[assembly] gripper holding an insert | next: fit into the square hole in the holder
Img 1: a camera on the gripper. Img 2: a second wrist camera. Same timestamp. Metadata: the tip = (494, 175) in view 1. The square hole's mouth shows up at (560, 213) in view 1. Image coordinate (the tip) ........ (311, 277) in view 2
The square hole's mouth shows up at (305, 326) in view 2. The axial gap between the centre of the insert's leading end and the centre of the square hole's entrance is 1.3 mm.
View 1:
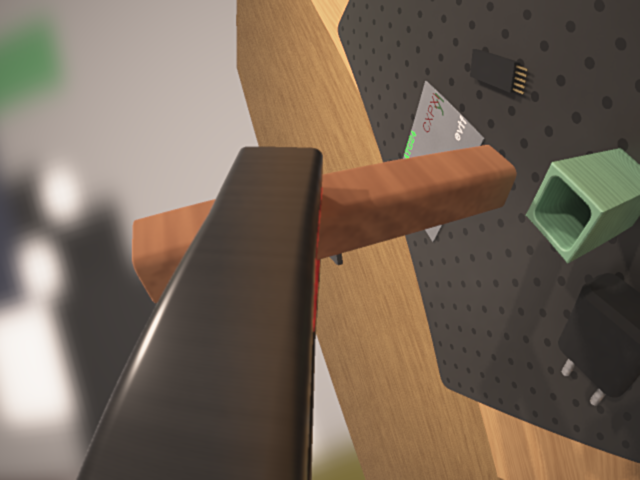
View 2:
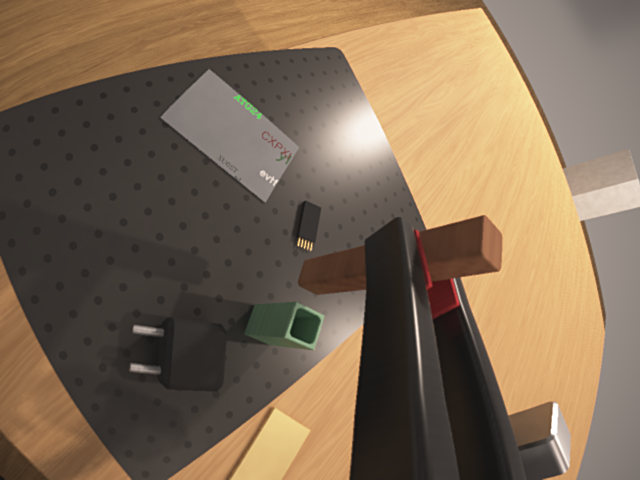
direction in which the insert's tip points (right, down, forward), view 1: [0.94, -0.25, 0.25]
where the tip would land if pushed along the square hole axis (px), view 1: (497, 175)
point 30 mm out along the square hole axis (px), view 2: (345, 326)
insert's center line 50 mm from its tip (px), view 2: (385, 264)
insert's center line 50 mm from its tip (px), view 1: (343, 211)
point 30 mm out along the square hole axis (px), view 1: (481, 243)
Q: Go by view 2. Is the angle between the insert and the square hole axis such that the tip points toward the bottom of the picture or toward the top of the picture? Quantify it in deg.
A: 0 degrees
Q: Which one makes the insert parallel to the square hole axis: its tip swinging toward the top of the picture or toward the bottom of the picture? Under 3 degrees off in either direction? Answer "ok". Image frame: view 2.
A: ok
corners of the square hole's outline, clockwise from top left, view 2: (298, 306), (321, 317), (312, 345), (288, 335)
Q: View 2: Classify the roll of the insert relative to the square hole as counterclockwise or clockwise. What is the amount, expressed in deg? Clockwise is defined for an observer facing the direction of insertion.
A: counterclockwise, 1 degree
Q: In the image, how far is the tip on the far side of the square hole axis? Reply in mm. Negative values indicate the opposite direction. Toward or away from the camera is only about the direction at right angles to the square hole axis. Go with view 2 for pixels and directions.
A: 5.3
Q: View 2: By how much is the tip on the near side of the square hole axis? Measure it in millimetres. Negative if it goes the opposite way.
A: -5.3
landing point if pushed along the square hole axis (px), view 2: (310, 277)
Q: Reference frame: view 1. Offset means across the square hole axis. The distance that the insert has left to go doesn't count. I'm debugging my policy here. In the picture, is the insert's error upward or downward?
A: Upward
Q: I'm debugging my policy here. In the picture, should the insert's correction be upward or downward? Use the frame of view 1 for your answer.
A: Downward
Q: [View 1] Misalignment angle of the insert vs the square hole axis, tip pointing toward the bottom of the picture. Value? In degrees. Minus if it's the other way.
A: 0
